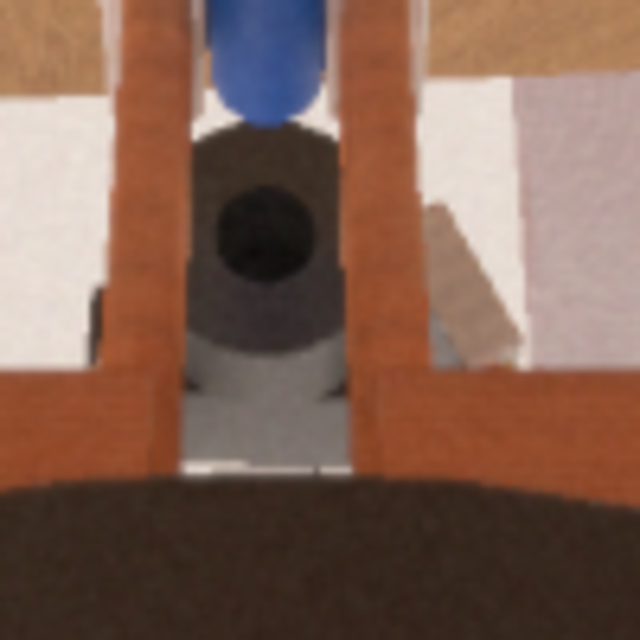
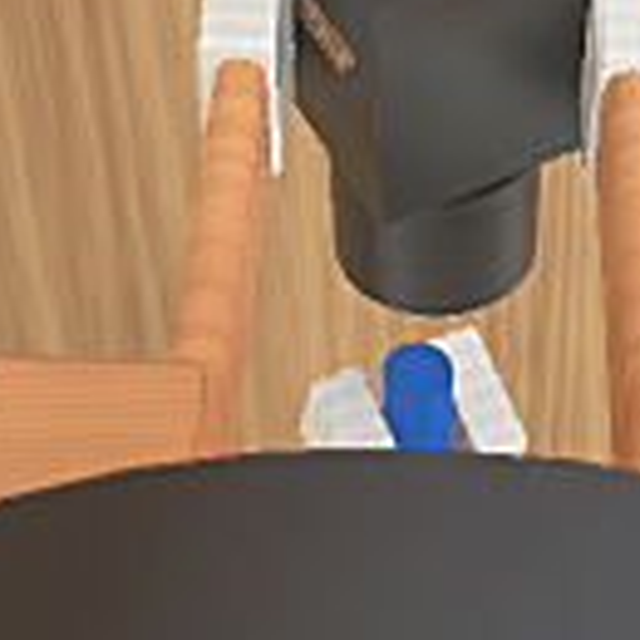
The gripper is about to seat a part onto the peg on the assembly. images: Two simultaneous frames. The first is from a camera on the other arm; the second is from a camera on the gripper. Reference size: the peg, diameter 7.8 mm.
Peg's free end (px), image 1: [267, 73]
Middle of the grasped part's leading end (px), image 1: [265, 234]
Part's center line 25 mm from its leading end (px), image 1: [269, 328]
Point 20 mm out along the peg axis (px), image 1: [270, 187]
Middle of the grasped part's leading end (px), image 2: [435, 239]
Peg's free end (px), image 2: [417, 371]
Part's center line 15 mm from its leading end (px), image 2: [435, 127]
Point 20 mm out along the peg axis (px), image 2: [421, 250]
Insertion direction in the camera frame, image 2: [-0.03, 0.70, 0.71]
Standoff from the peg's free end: 24.0 mm
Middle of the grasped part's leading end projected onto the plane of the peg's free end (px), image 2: [430, 386]
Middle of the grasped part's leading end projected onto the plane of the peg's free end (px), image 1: [261, 103]
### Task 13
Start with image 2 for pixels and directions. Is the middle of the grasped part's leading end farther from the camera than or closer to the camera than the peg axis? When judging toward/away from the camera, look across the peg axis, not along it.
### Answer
Closer
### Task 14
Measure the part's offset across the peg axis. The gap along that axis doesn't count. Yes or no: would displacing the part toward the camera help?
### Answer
No
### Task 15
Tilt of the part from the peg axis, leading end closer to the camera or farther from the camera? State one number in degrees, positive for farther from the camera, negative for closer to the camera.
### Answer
-2
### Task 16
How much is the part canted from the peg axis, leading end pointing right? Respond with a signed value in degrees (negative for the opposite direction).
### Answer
1
